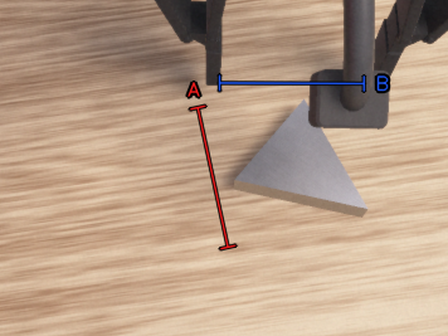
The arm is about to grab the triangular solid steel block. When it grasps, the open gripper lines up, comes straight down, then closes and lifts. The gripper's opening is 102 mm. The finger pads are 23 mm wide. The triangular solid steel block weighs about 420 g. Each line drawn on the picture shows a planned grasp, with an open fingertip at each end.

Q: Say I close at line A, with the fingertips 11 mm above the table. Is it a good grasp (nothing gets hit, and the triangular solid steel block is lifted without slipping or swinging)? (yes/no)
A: no
